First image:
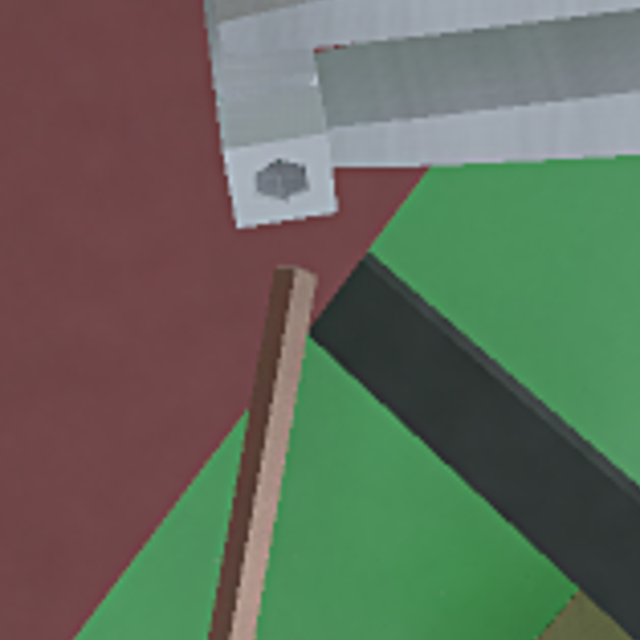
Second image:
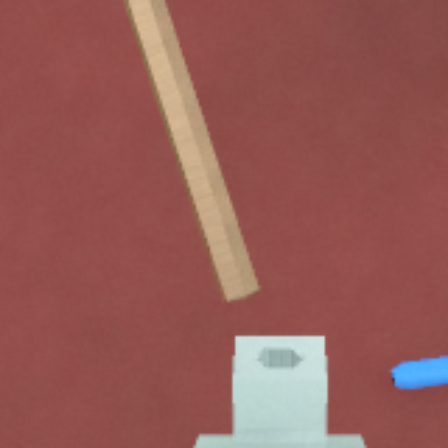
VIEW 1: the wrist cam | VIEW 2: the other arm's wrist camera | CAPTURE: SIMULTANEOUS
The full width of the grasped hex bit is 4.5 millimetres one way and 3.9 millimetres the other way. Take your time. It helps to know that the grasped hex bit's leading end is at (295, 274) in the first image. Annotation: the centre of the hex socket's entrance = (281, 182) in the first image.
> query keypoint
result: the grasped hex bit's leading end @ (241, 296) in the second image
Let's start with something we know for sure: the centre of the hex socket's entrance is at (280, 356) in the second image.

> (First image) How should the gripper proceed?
Tilt the grasped hex bit's rear end 17.7° to the right and 18.9° nearer to the camera, pivoting on its tip. Twist it 8.5° anticlockwise, as seen from its rear end. Move the grasped hex bit 4.3 mm nearer to the camera. Then slide it straight in.
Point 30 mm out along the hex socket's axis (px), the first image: (322, 446)
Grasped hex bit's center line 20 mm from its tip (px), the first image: (258, 484)
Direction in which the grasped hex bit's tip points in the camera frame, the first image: [0.17, -0.96, 0.24]
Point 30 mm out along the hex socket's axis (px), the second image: (280, 103)
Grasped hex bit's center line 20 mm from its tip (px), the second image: (184, 124)
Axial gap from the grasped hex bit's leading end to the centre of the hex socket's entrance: 7.6 mm
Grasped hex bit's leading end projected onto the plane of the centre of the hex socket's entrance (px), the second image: (242, 356)
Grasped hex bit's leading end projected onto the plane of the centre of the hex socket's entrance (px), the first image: (286, 213)
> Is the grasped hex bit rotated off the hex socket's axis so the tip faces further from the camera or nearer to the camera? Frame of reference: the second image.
Nearer
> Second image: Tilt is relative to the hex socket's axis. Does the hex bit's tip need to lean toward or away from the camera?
It needs to lean away from the camera.
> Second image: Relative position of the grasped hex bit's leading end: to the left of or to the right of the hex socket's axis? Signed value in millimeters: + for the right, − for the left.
-4.3
